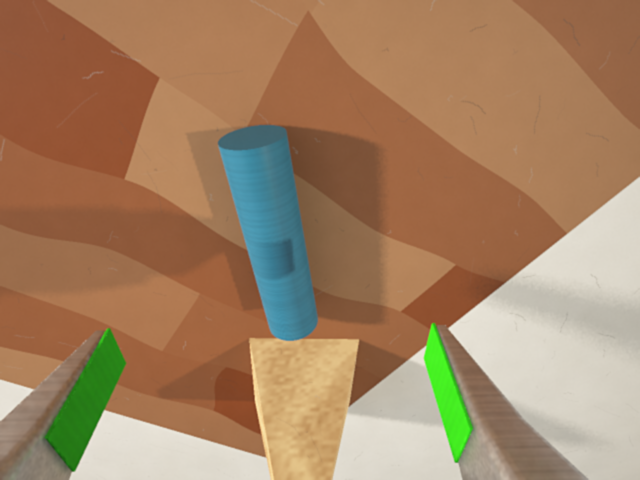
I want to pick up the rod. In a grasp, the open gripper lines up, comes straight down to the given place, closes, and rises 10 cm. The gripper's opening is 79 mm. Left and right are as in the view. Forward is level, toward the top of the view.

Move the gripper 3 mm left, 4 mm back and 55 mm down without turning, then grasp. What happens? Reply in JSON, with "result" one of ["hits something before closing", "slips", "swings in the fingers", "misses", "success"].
{"result": "success"}

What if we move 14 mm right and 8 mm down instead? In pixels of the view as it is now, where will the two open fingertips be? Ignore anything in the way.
(182, 321) and (469, 316)

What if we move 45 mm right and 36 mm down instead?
(298, 257) and (531, 254)

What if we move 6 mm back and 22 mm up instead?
(84, 448) and (449, 440)

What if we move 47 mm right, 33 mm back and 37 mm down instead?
(307, 323) and (509, 320)

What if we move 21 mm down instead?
(147, 290) and (409, 287)

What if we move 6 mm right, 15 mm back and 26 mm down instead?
(183, 313) and (418, 309)

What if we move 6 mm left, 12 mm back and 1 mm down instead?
(111, 370) and (397, 365)

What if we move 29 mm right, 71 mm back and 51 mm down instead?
(271, 356) and (436, 353)
